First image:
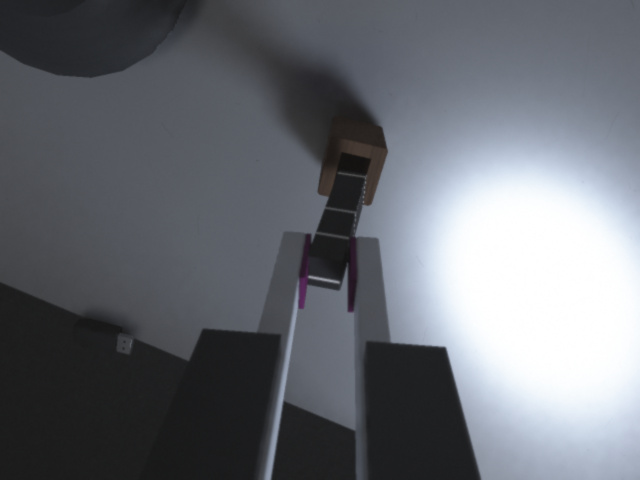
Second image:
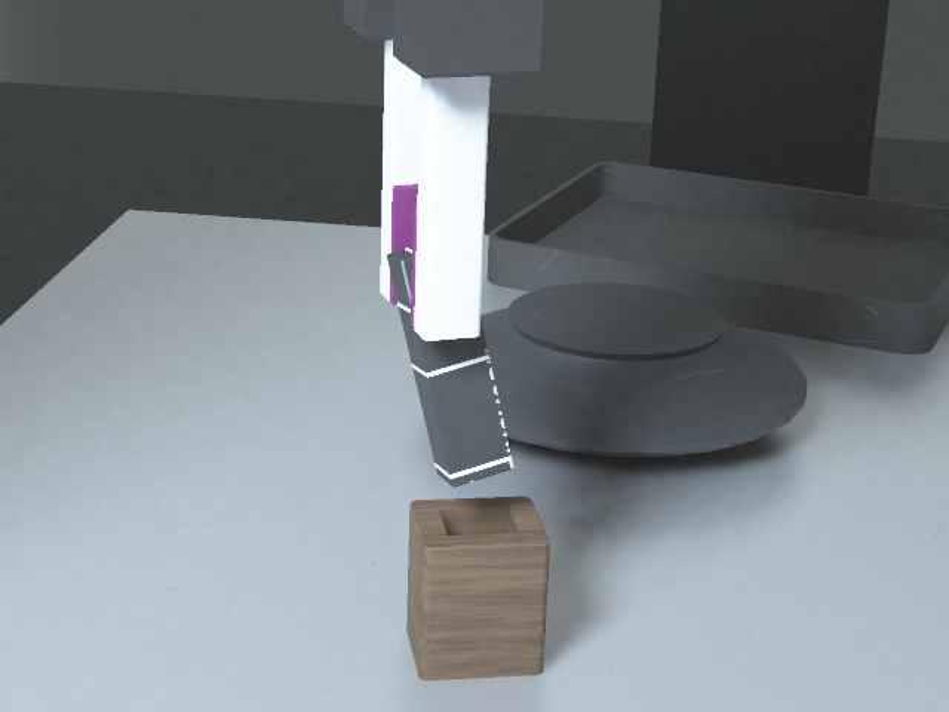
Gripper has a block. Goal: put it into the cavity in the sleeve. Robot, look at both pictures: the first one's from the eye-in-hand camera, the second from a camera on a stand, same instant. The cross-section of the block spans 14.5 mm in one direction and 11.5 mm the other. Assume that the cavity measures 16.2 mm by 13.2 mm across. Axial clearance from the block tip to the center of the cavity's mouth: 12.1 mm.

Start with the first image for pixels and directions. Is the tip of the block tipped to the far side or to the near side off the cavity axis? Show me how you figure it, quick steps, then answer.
Tip at (351, 185)
50 mm back along its center line: (325, 270)
If it were straight, that would be at (352, 248)
The difference has a component of 24.3 px to the far side
At about 2.6 px/mm, that's 24.3 / 2.6 = 9.3 mm
Its tail end leans asin(9.3 / 50) = 11° that way, so its tip points to the near side
Answer: Near side

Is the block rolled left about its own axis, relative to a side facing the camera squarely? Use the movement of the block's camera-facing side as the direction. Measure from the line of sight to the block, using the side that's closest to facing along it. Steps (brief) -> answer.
Across its tip, its midline runs from (338, 183) to (365, 188)
Square to the camera, that would run from (338, 181) to (364, 190)
So it's rolled about 10° left
Answer: Yes

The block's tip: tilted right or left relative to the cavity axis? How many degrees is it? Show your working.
Tip at (351, 185)
50 mm back along its center line: (325, 270)
If it were straight, that would be at (352, 248)
The difference has a component of 27.9 px left
At about 3.08 px/mm, that's 27.9 / 3.08 = 9.1 mm
Its tail end leans asin(9.1 / 50) = 10° that way, so its tip points right
Answer: 10° right

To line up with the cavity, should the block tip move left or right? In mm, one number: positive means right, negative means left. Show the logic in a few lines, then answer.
Tip at (351, 185), cavity at (351, 172)
Gap along the axis ≈ 12.1 mm
Pushed straight in, it lands at (351, 175)
Its miss has a component of 0.3 px left
Scale that way ≈ 2.28 px/mm
Offset = 0.3 / 2.28 = 0.1 mm
Answer: 0.1

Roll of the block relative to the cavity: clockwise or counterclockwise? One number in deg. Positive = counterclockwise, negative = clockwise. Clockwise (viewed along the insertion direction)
10

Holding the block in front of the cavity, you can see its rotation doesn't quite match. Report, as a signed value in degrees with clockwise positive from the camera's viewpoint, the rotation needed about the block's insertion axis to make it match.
+10 degrees

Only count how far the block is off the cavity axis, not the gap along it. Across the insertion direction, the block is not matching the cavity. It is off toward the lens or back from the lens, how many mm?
Back from the lens, 1.2 mm.

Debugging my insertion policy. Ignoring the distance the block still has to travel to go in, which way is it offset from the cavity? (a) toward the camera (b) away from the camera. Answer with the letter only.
b

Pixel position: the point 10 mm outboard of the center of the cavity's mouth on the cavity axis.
(351, 181)

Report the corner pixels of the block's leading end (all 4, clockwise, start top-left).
(338, 169), (366, 173), (363, 201), (337, 197)

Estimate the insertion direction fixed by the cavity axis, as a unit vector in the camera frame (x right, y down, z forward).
[0.05, -0.47, 0.88]

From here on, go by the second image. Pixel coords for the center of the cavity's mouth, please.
(478, 521)

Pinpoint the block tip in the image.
(475, 472)

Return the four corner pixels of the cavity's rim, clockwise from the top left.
(438, 509), (509, 507), (519, 532), (447, 535)

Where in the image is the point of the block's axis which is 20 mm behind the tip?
(456, 387)

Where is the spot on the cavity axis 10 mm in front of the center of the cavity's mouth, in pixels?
(480, 480)

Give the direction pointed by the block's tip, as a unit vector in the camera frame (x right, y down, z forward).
[0.21, 0.94, 0.26]

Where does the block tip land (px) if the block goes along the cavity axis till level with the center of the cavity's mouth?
(473, 521)

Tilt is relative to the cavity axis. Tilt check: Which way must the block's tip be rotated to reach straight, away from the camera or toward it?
The tip must be rotated 5° away from the camera.
